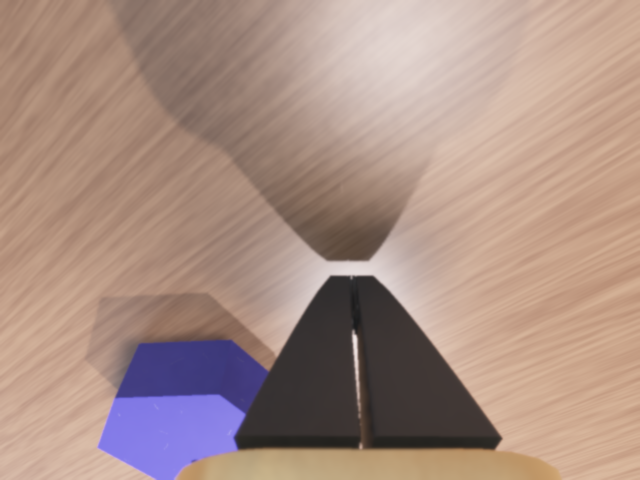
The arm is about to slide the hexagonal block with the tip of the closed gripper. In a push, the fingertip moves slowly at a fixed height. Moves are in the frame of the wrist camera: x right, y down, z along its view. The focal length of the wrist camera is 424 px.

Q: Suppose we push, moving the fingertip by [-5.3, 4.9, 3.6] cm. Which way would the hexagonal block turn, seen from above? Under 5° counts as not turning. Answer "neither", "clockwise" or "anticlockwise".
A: neither

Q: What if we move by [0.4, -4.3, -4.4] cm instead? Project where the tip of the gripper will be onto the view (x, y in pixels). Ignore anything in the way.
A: [376, 141]
